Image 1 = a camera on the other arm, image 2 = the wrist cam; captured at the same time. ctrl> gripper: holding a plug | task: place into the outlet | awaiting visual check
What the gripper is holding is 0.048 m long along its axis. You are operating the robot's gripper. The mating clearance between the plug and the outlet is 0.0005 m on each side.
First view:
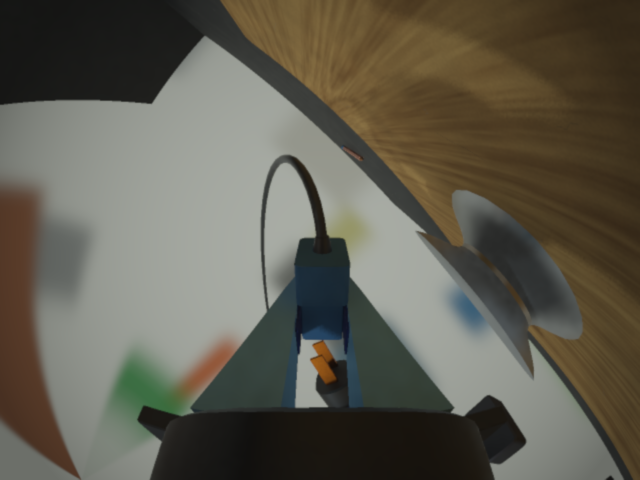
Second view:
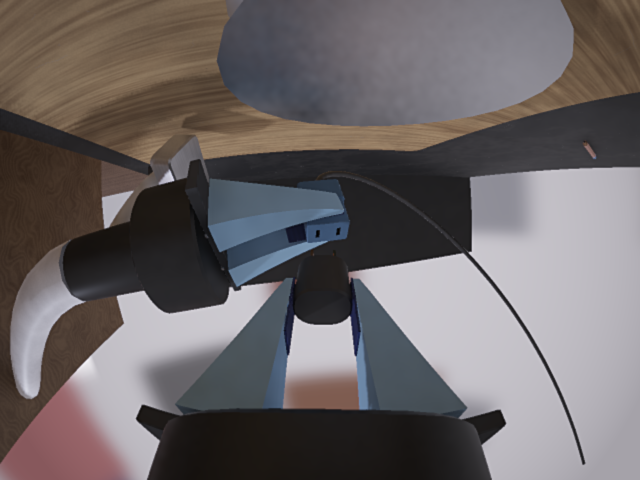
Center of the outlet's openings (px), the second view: (328, 232)
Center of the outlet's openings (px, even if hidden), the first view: (322, 322)
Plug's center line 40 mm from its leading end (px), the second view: (322, 297)
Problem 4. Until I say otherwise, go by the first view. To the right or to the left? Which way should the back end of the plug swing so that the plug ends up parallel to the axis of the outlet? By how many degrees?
Left, 26°
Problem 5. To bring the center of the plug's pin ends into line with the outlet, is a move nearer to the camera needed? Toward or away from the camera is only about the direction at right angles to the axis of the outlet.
No
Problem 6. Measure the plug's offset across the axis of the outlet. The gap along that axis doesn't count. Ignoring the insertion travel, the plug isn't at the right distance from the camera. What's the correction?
Move it farther from the camera.
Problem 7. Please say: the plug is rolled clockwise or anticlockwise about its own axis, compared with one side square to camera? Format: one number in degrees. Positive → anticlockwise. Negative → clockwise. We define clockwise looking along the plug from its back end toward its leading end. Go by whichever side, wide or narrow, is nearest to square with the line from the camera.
21
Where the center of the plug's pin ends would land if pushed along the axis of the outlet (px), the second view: (319, 236)
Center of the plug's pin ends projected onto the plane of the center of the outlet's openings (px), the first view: (316, 329)
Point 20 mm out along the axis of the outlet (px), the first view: (322, 350)
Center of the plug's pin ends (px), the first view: (316, 349)
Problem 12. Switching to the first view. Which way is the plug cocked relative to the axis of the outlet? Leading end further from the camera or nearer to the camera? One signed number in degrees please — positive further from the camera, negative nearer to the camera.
13
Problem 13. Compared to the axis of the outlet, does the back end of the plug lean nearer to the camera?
Yes
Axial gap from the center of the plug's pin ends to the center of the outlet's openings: 13.2 mm
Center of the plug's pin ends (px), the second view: (323, 254)
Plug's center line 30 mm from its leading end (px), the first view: (342, 388)
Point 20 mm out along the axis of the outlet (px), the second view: (335, 260)
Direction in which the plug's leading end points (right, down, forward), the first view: [-0.45, -0.88, -0.16]
